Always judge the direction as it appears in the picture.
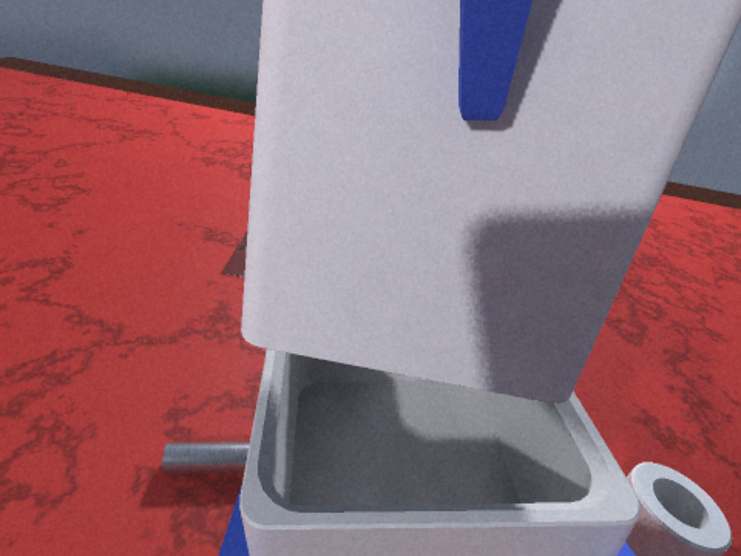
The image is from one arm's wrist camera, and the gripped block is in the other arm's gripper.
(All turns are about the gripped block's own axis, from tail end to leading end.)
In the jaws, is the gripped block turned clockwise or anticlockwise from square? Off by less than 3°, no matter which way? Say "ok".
ok
